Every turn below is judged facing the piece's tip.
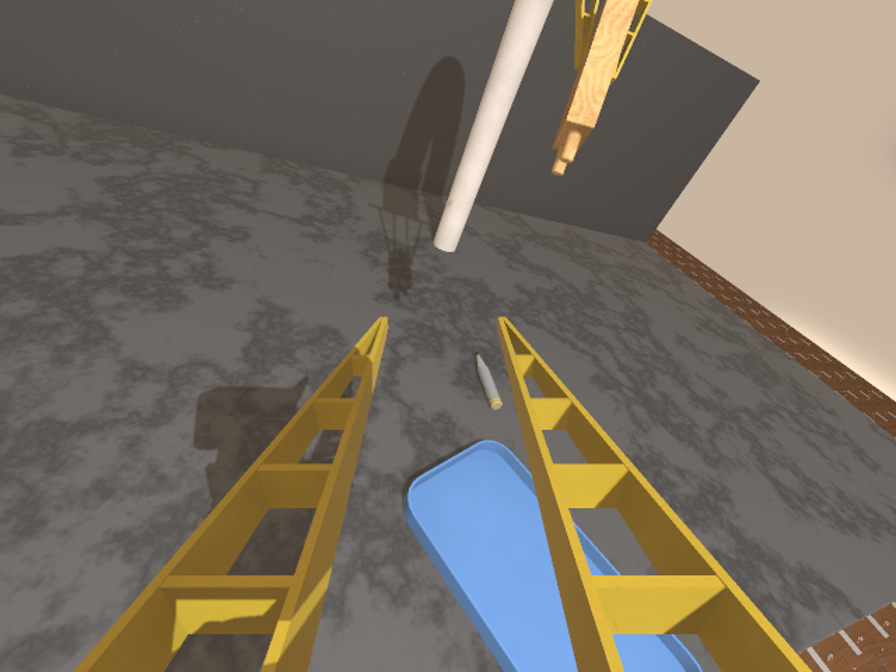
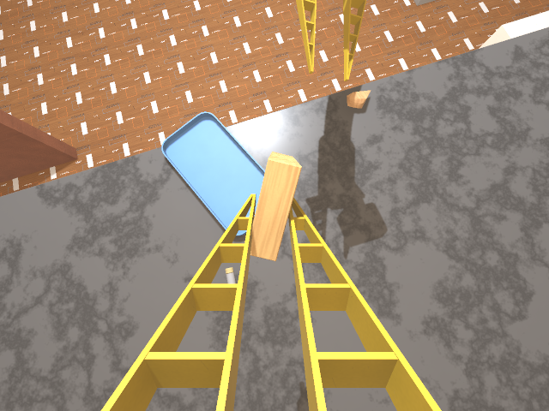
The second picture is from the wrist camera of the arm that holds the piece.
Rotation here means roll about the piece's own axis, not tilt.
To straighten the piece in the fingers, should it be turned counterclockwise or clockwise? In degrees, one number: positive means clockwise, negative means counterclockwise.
+14
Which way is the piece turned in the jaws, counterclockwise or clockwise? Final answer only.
Counterclockwise
